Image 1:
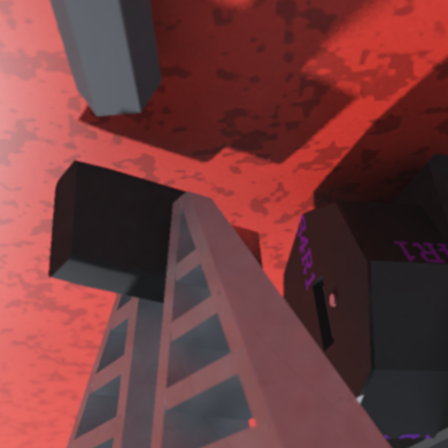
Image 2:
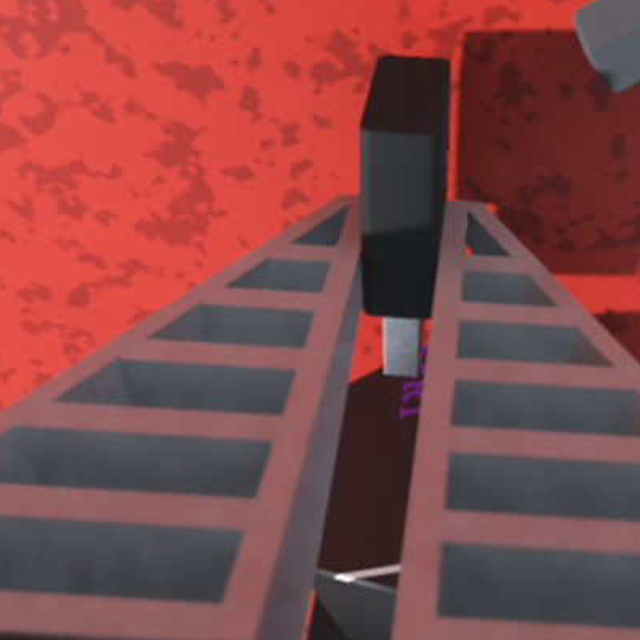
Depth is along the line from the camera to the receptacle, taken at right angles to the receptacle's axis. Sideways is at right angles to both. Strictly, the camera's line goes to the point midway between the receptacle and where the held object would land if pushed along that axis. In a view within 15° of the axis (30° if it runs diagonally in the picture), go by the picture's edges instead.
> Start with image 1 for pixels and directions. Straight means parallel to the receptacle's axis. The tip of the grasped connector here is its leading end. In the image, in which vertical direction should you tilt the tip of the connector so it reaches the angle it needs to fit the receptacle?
Up

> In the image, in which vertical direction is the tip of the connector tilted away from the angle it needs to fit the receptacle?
Down

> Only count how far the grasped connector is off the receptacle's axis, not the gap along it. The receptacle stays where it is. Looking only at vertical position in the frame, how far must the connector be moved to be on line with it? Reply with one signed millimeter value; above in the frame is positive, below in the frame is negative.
-8 mm

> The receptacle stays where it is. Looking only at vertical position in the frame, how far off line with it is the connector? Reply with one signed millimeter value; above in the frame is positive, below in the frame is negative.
+8 mm

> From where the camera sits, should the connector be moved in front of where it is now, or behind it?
in front

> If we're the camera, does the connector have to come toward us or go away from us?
toward us

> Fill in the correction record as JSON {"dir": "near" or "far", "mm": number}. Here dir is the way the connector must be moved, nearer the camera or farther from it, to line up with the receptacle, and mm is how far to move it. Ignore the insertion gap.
{"dir": "near", "mm": 4}

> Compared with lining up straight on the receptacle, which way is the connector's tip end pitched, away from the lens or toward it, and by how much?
Away from the lens, 19°

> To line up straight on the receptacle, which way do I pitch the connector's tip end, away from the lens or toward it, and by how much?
Toward the lens, 19°

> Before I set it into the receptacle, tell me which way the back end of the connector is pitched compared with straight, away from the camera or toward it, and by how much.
Toward the camera by 19°
